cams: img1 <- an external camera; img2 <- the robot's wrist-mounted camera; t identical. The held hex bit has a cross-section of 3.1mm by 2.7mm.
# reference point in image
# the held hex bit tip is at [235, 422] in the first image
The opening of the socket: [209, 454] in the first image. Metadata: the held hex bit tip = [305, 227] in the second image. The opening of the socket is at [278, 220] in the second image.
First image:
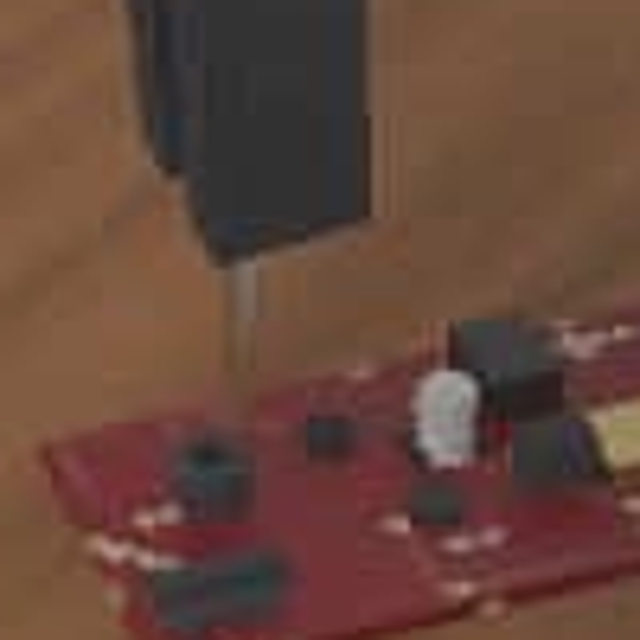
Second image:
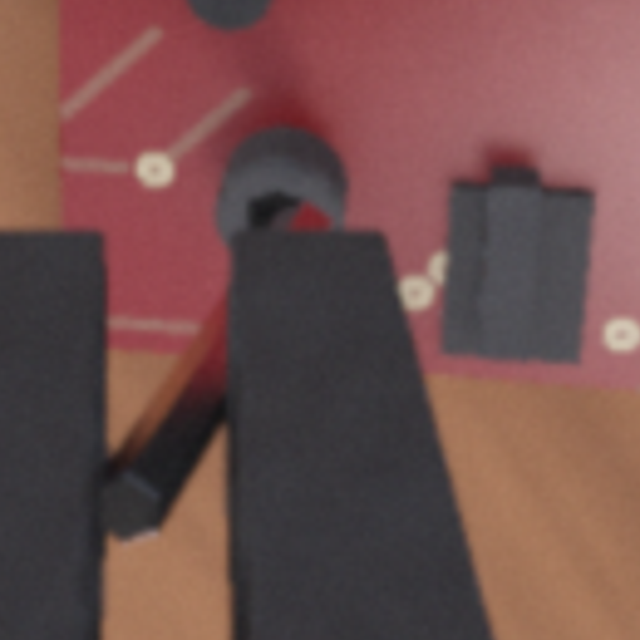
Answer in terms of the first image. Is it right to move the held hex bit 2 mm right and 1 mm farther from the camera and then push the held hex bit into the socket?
No. That move goes the wrong way. Tilt the held hex bit's back end 3 degrees left and 10 degrees closer to the camera, pivoting on its leading end. Shift the held hex bit 2 mm left and 1 mm farther from the camera. Then guide it straight in.
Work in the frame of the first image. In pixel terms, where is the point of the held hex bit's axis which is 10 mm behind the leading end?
[240, 315]
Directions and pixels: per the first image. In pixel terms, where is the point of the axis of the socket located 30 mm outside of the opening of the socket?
[205, 155]
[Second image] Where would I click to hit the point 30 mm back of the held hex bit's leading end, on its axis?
[142, 483]
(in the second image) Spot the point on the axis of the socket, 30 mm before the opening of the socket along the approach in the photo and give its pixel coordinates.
[214, 541]
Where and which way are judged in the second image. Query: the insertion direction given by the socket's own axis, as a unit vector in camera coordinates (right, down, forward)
[0.15, -0.36, 0.92]
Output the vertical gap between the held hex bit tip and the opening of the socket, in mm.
4 mm
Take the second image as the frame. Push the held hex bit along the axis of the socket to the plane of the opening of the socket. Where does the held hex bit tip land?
[311, 194]
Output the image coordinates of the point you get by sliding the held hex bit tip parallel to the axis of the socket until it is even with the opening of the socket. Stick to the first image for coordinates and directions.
[235, 461]
